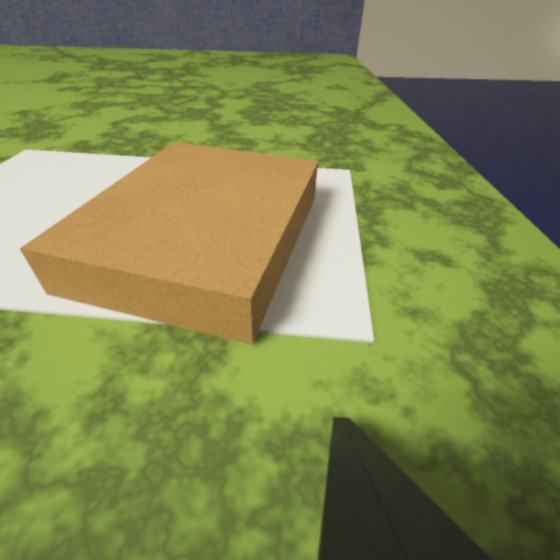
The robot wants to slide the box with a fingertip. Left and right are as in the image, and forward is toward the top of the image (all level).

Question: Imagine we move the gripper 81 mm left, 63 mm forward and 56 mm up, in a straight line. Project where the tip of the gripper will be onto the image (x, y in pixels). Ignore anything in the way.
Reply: (134, 200)

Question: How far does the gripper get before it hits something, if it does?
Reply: All the way

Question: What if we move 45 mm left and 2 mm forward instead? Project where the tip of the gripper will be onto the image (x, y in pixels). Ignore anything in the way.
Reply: (218, 417)

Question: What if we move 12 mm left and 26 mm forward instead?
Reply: (303, 364)
